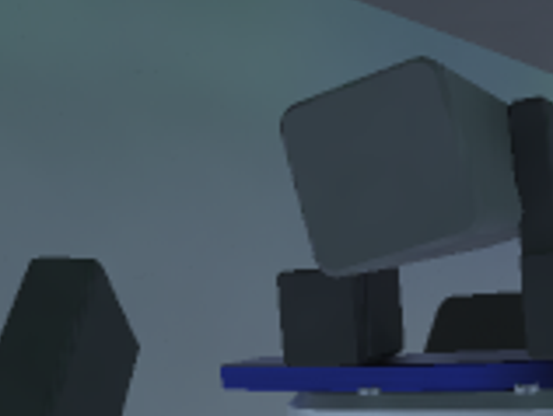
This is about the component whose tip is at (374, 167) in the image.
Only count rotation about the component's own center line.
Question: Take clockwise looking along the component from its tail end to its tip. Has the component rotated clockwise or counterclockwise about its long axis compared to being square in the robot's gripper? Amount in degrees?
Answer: Clockwise, 11.3°
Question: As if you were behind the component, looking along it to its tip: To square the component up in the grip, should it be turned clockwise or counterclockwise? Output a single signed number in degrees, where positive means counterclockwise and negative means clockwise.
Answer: +11.3
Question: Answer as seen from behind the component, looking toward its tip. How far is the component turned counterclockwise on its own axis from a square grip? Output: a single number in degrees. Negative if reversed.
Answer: -11.3
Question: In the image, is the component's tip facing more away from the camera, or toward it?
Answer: Toward
